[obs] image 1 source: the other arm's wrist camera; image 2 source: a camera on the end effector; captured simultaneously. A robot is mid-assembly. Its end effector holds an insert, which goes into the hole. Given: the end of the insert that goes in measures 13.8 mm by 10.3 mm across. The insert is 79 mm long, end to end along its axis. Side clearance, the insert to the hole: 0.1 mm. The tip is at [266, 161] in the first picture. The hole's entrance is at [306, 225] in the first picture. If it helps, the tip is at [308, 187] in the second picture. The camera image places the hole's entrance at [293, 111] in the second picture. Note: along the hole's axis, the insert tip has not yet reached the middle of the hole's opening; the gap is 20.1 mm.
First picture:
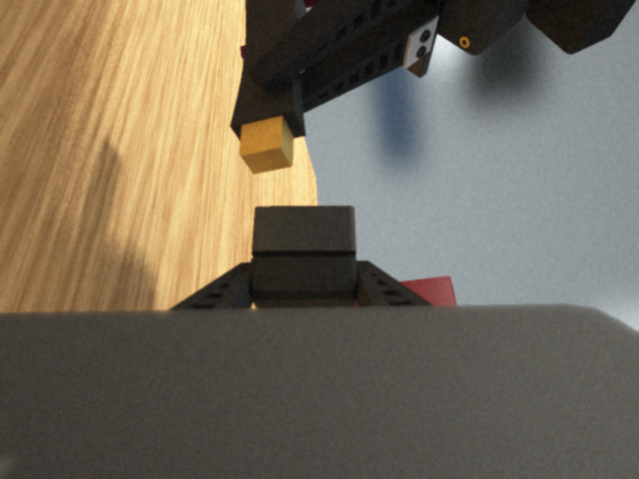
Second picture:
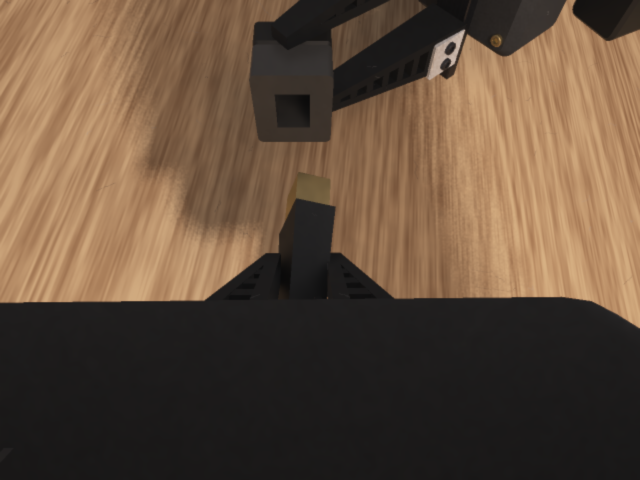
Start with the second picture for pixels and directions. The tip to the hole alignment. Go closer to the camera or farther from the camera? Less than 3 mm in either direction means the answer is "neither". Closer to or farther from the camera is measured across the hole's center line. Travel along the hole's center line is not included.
closer

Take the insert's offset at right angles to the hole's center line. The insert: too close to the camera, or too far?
Too far

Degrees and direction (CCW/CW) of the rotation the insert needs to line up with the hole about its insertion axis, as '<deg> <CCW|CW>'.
16 CCW

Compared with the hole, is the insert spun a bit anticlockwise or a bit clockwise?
clockwise

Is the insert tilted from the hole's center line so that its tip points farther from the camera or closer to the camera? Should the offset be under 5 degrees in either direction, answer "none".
none

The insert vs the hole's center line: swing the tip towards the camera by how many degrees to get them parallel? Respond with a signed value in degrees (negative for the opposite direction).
-1

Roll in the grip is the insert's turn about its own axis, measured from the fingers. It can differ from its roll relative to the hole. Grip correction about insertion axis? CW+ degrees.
-16°

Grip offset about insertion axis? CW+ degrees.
+16°

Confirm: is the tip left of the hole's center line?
no

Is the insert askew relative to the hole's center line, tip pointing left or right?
right

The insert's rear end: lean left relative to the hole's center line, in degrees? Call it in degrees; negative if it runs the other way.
4
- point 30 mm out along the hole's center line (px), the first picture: [307, 144]
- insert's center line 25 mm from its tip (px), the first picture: [270, 103]
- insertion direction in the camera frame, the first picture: [0.00, 0.90, -0.43]
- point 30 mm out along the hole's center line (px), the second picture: [291, 189]
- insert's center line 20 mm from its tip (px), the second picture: [304, 242]
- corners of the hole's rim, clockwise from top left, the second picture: [274, 94], [309, 94], [310, 127], [277, 127]
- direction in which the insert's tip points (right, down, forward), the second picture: [0.05, -0.87, 0.49]
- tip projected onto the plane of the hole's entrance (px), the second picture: [308, 138]
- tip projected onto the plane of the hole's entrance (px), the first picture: [262, 218]

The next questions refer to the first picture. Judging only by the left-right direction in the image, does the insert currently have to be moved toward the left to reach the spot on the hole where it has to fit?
No

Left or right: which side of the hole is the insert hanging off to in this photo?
left
